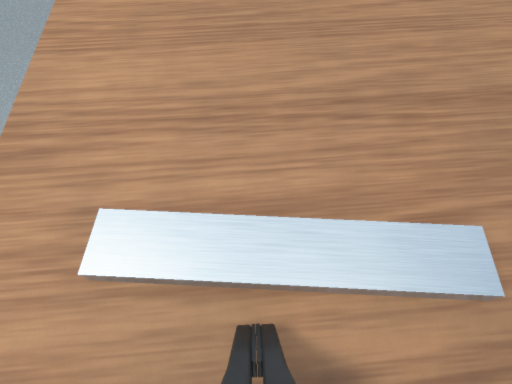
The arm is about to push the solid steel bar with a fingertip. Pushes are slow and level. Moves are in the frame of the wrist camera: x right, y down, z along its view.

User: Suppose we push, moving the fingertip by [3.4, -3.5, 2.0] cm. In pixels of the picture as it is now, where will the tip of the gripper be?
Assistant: [321, 246]

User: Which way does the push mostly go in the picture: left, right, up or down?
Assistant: up

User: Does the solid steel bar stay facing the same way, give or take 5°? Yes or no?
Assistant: No
